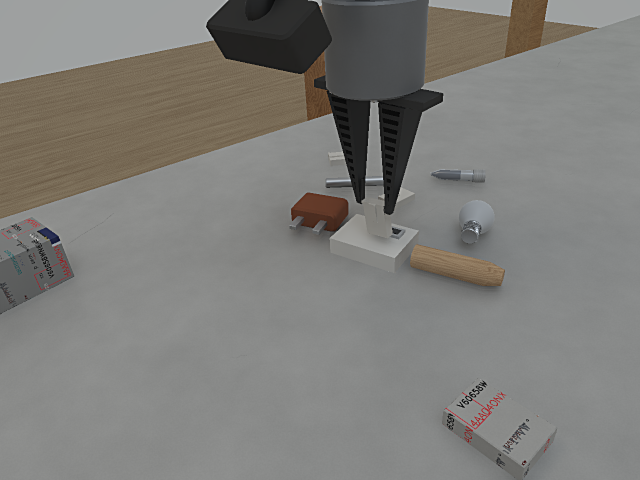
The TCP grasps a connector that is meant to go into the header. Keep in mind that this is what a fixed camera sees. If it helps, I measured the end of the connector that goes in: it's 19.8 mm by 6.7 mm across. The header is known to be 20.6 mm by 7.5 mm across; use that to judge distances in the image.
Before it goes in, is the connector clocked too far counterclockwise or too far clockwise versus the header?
clockwise
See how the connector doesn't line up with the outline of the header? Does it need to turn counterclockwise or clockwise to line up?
counterclockwise
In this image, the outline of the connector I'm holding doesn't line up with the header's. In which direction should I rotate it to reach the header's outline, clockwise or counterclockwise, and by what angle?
Counterclockwise, 10°.
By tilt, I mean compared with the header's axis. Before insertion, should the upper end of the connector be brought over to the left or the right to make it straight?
right
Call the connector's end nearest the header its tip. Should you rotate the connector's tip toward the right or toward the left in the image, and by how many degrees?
Toward the left, 8°
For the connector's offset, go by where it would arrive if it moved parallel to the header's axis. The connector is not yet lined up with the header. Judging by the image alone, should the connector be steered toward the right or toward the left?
Toward the right
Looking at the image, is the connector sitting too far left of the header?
Yes
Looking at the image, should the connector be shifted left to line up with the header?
No
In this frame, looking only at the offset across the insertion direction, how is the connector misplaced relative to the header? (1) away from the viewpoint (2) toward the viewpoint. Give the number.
2
